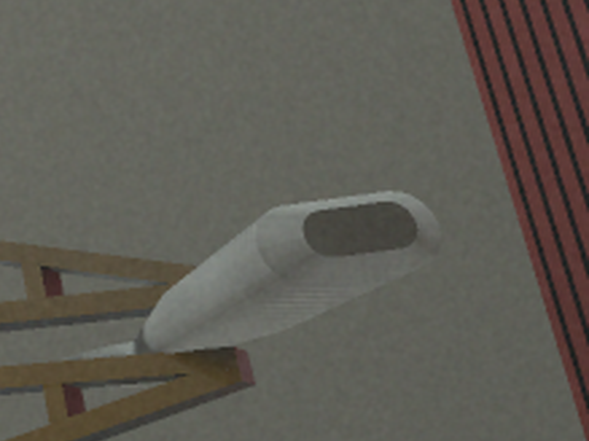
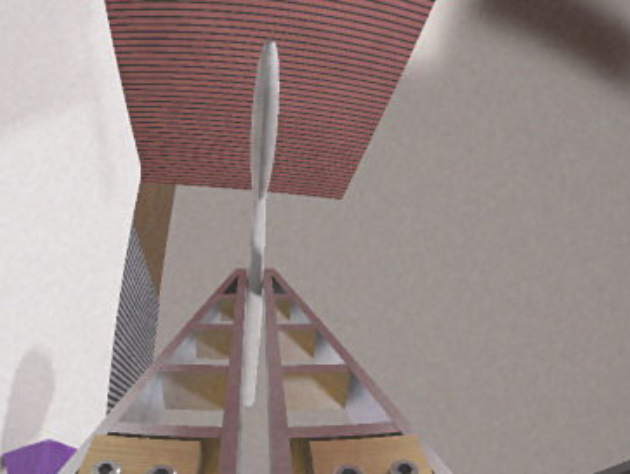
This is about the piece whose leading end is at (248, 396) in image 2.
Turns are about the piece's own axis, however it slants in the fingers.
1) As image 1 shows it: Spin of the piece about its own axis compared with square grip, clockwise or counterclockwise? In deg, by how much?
Counterclockwise, 4.8°
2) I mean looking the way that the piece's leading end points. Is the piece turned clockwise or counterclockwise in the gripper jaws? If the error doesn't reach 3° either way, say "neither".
Clockwise
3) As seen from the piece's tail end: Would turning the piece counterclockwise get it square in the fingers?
Yes
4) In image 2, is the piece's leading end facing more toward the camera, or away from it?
Away
